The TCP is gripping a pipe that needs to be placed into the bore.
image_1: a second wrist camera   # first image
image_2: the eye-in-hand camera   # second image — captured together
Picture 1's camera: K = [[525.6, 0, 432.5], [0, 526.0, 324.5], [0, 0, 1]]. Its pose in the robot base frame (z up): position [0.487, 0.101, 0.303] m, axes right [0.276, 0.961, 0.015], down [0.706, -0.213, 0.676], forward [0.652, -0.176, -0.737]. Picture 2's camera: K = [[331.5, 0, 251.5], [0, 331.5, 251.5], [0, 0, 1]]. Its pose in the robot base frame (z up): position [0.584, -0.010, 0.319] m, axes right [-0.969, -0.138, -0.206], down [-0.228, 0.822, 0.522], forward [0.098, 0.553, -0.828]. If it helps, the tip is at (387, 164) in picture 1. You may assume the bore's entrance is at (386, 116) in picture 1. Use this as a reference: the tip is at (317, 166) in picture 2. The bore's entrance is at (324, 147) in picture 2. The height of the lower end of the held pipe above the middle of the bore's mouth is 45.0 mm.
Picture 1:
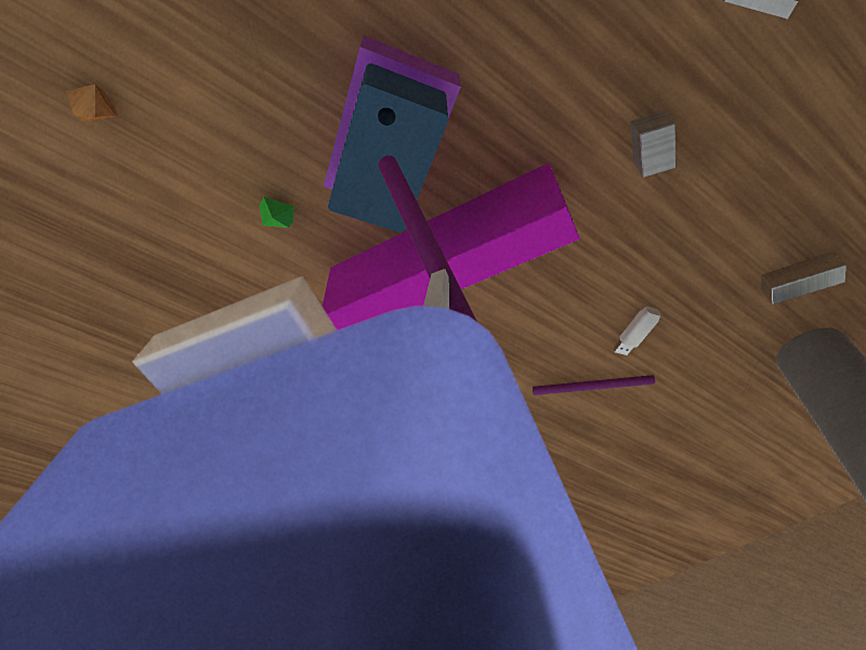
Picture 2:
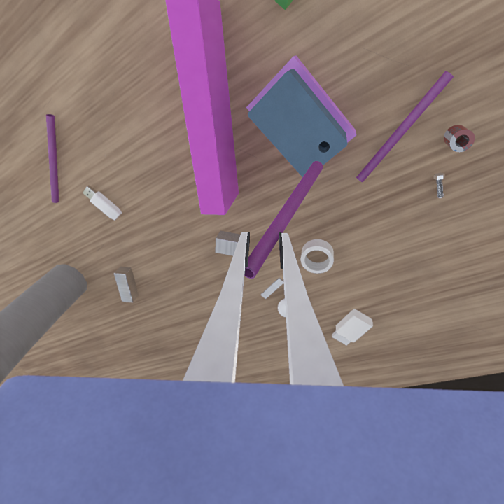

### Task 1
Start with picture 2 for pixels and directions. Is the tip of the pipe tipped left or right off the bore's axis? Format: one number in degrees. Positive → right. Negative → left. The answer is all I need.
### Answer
15
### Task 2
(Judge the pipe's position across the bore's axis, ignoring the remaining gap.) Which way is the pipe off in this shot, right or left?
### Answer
It's off to the left.
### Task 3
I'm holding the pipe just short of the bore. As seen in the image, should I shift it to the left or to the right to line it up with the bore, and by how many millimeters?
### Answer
To the right, 3 mm
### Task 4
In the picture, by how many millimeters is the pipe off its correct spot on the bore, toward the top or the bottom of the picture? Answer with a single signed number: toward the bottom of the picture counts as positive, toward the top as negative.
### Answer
+1 mm
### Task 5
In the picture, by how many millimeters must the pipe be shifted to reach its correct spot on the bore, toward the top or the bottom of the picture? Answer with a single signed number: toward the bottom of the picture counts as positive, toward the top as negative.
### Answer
-1 mm
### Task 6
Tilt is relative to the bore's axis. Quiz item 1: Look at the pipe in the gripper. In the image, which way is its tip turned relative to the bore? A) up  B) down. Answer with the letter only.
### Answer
A
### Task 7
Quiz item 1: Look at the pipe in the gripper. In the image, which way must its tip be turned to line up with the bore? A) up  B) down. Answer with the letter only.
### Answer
B
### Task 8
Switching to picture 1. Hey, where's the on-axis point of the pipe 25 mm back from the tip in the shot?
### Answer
(404, 200)
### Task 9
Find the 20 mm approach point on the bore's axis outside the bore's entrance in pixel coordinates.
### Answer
(384, 133)
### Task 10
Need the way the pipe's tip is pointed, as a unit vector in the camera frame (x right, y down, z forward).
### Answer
[-0.32, -0.74, 0.60]
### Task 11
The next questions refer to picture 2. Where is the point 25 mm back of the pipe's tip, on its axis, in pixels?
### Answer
(304, 186)
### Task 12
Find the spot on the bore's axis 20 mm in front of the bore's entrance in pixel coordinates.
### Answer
(323, 154)
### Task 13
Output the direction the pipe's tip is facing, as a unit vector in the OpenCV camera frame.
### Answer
[0.44, -0.65, 0.62]
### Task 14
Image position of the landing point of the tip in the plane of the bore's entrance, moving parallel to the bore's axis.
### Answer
(319, 148)
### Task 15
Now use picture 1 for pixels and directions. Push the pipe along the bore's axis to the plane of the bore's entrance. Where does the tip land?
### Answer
(392, 121)
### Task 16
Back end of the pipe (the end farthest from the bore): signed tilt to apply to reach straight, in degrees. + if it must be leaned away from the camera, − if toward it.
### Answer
-5°
